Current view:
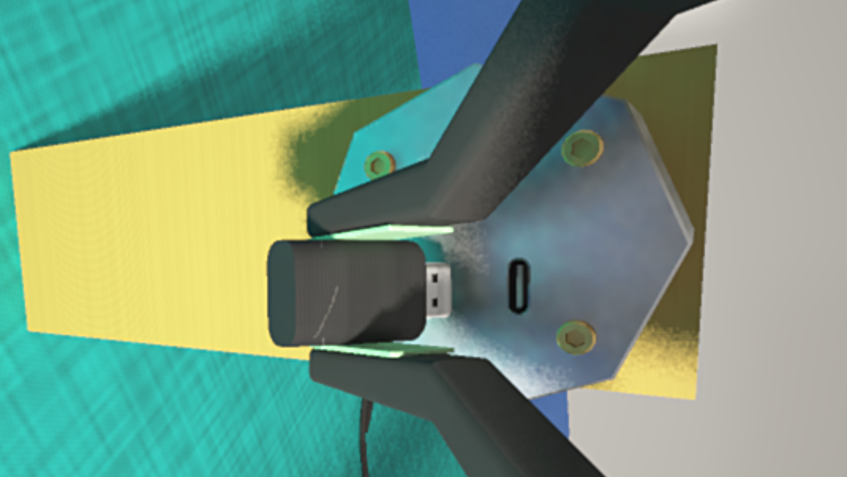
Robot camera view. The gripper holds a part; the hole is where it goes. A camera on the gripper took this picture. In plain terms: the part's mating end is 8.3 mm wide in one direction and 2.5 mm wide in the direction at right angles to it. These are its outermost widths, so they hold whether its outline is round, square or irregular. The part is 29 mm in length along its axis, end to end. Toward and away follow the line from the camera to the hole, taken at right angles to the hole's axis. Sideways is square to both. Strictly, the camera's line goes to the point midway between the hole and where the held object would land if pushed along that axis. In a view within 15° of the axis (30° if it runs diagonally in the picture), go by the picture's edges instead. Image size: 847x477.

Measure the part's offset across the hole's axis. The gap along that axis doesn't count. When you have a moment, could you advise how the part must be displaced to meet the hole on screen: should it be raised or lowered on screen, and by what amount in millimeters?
Lowered, 5 mm
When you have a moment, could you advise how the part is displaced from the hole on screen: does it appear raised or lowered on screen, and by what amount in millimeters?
Raised, 5 mm
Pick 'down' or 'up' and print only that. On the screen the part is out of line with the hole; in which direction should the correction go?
down
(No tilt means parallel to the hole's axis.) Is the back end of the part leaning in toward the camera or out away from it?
away
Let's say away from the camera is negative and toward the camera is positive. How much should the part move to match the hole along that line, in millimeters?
+7 mm
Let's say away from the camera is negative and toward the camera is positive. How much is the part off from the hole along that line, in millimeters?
-7 mm
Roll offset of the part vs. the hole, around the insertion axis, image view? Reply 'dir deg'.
ccw 5.0
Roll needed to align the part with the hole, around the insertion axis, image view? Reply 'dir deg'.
cw 5.0
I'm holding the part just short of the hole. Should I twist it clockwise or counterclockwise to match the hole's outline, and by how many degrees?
Clockwise, 5.0 degrees.
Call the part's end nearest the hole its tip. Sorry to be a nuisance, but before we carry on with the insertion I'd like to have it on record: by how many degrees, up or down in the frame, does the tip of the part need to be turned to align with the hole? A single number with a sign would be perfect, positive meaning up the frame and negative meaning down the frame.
+19.3°
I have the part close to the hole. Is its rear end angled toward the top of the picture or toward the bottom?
Top
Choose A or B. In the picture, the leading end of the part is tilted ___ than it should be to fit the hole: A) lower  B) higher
A
